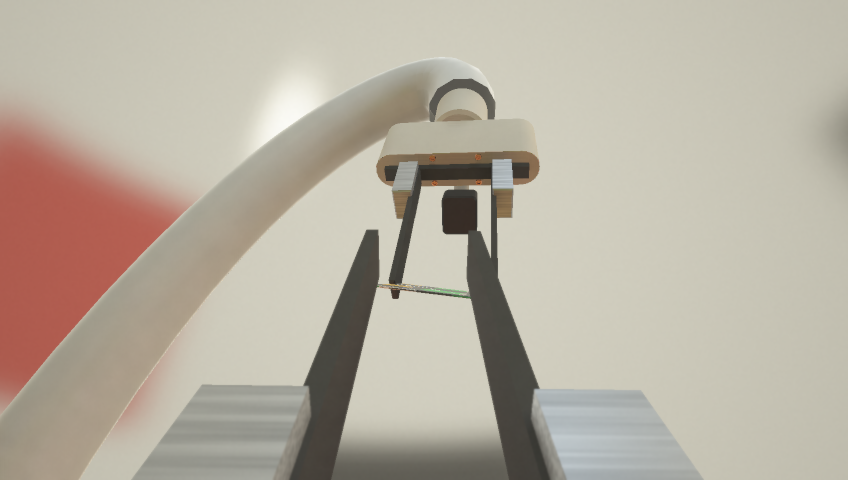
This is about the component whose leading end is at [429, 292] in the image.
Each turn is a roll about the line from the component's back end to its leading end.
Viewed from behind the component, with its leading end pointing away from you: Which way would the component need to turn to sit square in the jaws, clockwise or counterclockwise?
clockwise
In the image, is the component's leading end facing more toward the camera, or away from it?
toward
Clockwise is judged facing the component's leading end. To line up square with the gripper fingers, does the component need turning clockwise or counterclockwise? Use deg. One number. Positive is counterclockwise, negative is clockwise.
6
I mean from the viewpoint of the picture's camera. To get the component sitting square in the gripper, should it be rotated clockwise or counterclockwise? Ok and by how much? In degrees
6° counterclockwise
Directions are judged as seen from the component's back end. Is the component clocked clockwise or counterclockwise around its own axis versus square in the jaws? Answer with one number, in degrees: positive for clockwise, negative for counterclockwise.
-6
